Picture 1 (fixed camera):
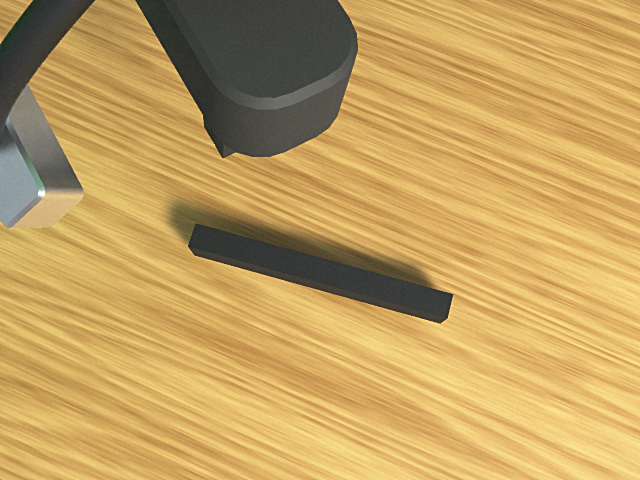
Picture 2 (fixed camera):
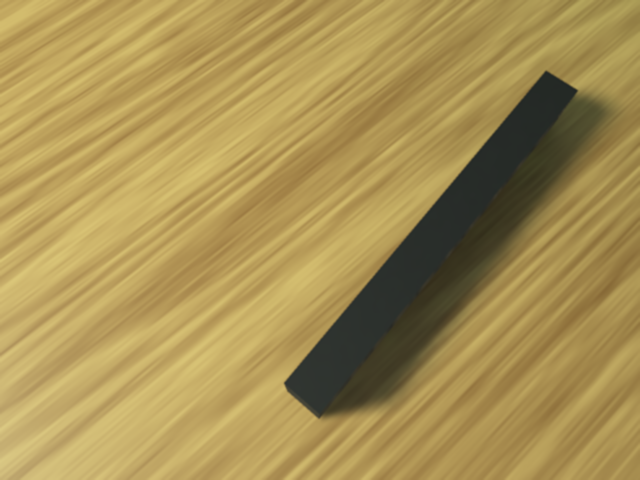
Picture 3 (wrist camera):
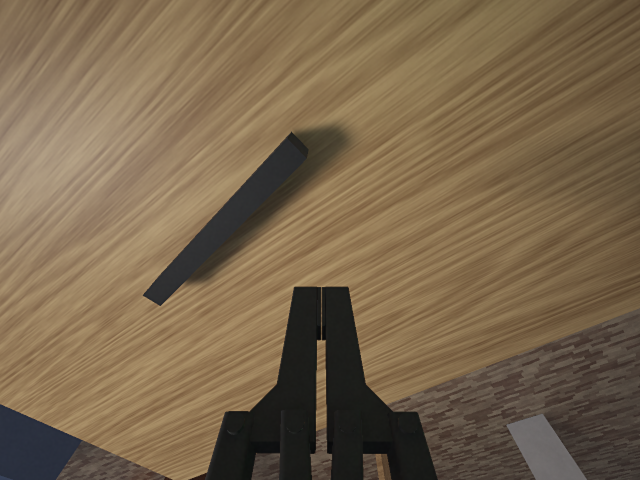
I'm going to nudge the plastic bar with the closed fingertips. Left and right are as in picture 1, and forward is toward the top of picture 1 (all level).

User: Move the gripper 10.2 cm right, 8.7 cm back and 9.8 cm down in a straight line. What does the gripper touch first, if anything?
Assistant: The plastic bar
